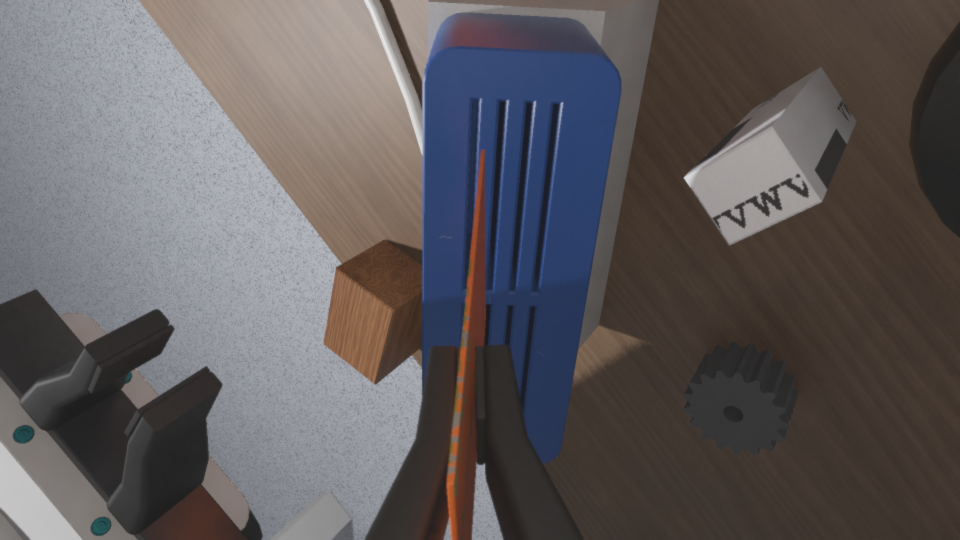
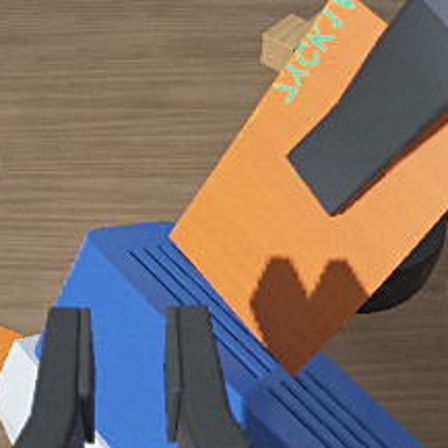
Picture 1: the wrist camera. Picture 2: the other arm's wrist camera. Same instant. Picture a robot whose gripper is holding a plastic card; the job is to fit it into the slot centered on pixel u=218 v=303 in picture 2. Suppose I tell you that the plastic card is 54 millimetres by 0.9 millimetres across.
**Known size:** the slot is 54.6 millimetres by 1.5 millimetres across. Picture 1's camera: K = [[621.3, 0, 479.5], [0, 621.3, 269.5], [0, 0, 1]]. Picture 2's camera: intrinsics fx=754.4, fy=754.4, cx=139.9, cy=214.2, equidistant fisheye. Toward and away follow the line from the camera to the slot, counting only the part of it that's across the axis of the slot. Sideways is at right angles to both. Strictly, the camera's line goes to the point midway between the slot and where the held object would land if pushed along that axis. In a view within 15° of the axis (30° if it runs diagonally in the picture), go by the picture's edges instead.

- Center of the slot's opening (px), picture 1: (520, 206)
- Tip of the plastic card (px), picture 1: (483, 242)
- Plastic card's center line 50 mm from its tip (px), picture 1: (471, 395)
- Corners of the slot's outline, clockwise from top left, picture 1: (526, 107), (532, 107), (514, 289), (509, 289)
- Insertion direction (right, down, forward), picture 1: [0.00, -0.52, 0.85]
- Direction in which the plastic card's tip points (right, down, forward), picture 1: [0.05, -0.63, 0.77]
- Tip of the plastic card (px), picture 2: (229, 304)
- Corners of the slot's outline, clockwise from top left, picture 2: (160, 248), (163, 247), (282, 362), (279, 363)
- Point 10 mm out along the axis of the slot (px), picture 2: (234, 277)
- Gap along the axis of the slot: 7.6 mm
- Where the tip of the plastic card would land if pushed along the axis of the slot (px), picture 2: (216, 324)
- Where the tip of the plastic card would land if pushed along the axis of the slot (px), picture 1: (483, 229)
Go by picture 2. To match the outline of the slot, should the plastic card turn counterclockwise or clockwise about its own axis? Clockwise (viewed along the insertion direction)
Clockwise
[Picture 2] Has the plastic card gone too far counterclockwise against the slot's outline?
Yes
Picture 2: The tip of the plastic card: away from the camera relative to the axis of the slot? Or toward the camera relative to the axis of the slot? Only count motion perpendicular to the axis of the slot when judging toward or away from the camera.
Toward
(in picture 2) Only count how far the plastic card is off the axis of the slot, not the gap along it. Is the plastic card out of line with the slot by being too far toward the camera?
Yes
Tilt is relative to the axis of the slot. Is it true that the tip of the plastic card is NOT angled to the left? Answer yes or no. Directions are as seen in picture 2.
no
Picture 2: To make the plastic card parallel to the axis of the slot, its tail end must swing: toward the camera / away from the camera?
Away
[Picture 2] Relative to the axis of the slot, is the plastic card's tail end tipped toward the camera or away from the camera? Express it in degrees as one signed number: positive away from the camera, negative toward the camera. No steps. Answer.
-5.6
